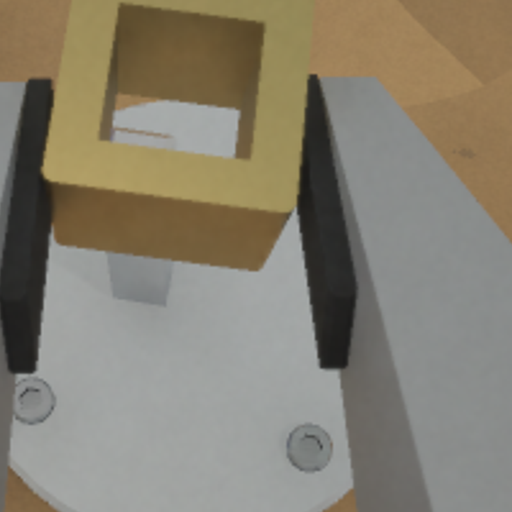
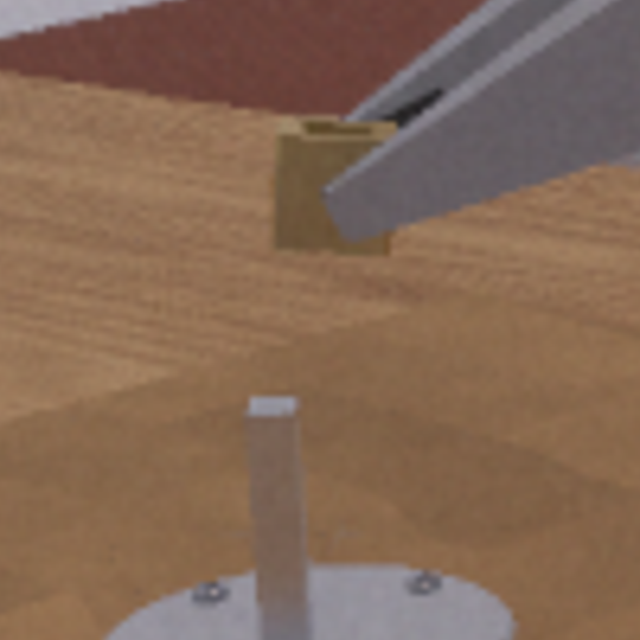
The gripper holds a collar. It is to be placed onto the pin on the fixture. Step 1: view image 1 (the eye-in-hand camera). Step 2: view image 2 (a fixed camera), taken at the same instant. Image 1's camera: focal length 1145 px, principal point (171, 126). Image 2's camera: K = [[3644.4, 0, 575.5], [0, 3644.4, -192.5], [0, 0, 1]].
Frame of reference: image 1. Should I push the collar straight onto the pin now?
No. Swing the collar's tail end 3 degrees to the left and 7 degrees further from the camera, pivoting on its bottom. Roll it 3 degrees clockwise, as seen from its tail end. Move the collar 3.7 mm to the left and 12.4 mm further from the camera. Then guide it straight on.

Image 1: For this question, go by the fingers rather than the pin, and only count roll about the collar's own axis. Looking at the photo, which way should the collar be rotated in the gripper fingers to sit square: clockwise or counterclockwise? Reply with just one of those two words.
counterclockwise

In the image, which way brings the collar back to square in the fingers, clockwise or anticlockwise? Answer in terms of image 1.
anticlockwise
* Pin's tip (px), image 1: (135, 157)
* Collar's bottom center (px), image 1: (170, 159)
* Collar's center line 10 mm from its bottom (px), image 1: (176, 122)
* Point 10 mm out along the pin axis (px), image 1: (133, 118)
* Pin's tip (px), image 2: (270, 402)
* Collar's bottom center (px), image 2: (332, 243)
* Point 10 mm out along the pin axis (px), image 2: (266, 343)
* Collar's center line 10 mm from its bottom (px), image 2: (334, 184)
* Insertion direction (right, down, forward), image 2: [0.06, 0.99, 0.13]
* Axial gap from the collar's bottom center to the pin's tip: 24.9 mm
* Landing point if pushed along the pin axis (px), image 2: (342, 387)
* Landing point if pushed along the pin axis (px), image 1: (171, 253)

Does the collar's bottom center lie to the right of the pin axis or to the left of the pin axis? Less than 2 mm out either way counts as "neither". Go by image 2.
Right
